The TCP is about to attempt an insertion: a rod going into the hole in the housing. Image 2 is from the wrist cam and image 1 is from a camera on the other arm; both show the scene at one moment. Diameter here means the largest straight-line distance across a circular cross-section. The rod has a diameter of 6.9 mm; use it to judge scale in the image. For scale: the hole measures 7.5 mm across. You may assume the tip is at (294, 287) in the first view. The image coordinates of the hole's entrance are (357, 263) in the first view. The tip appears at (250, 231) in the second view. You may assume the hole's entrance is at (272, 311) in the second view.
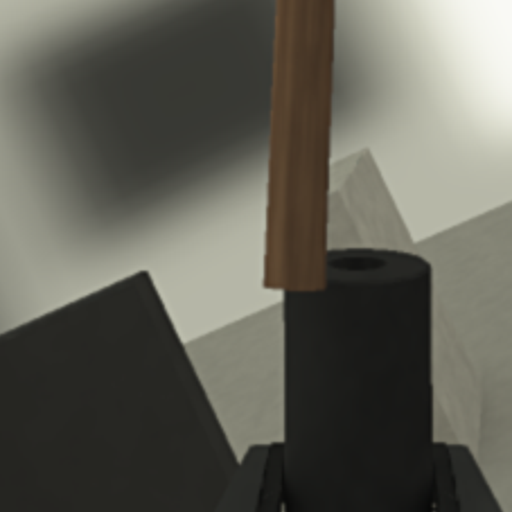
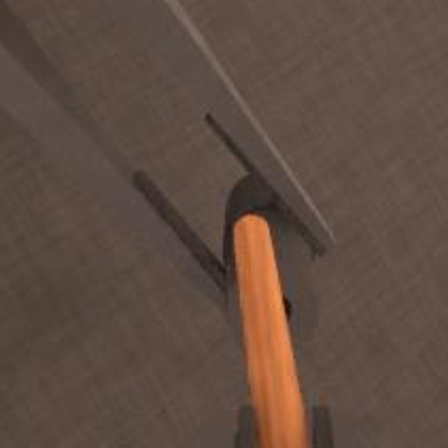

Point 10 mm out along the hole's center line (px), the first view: (356, 182)
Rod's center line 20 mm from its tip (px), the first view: (301, 107)
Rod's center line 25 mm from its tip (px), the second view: (261, 302)
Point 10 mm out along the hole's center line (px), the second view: (273, 333)
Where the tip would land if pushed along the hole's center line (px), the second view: (250, 230)
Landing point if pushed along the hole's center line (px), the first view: (294, 294)

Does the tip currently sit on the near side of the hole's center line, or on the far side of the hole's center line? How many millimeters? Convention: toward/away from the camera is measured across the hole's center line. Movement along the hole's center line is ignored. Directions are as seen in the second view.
16.0 mm to the near side

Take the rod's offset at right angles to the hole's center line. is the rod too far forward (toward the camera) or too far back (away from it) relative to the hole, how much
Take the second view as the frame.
too far forward, 16.0 mm

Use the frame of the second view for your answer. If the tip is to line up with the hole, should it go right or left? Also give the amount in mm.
3.8 mm right

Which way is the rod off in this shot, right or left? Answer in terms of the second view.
It's off to the left.

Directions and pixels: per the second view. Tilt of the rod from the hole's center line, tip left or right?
Left

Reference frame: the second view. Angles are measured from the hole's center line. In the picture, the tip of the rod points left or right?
left

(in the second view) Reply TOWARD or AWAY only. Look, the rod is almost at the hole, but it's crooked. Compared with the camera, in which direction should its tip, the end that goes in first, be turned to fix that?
AWAY

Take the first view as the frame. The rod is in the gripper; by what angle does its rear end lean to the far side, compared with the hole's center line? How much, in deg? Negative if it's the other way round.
9

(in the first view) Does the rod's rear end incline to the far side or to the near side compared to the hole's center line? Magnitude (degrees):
9° to the far side

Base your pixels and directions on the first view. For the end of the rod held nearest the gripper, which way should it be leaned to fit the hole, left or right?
left
